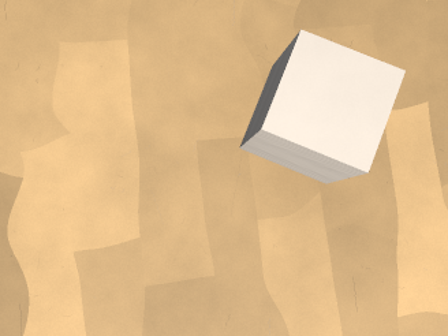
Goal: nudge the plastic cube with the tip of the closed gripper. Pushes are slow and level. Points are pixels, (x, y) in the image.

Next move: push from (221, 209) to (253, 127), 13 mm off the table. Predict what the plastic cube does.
It slides, and turns clockwise by about 15° (seen from above).
